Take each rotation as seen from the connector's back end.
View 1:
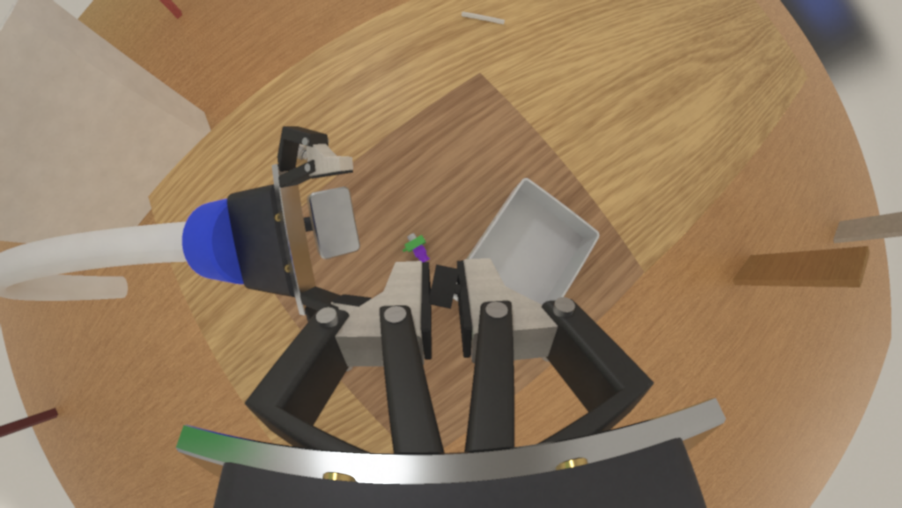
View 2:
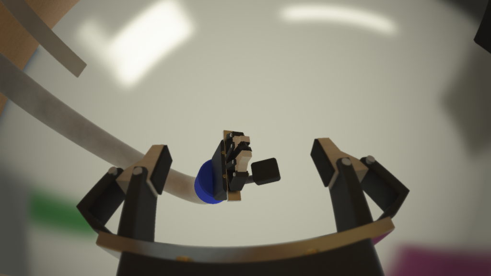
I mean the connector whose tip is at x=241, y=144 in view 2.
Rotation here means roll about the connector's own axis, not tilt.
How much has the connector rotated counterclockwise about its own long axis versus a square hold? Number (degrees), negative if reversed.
-14
